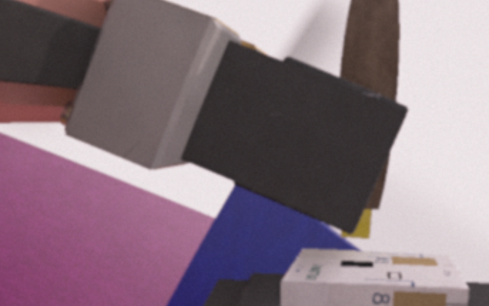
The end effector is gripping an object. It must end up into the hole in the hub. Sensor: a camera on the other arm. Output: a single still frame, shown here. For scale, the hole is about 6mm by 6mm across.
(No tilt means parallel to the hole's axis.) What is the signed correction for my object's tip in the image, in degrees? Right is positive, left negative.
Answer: 3°
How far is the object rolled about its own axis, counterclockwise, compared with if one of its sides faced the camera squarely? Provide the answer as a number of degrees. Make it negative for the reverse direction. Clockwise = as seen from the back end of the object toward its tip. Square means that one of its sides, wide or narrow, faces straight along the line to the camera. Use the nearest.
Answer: 3
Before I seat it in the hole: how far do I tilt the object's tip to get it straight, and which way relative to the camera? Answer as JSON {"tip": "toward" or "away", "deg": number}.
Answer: {"tip": "toward", "deg": 3}
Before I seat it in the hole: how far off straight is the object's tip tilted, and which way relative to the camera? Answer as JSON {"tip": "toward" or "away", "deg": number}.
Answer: {"tip": "away", "deg": 3}
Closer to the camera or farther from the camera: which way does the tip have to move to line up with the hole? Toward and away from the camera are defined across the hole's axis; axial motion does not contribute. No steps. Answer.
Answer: Closer
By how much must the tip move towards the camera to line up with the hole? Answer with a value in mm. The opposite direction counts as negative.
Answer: 12
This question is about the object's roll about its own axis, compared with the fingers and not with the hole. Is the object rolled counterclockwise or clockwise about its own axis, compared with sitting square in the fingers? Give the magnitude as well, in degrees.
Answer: Counterclockwise, 5 deg
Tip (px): [354, 235]
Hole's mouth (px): [357, 263]
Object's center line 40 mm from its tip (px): [371, 33]
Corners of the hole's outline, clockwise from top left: [341, 260], [373, 261], [373, 267], [339, 266]
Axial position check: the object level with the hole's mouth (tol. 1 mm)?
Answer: No
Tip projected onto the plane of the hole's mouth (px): [354, 252]
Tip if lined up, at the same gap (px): [357, 245]
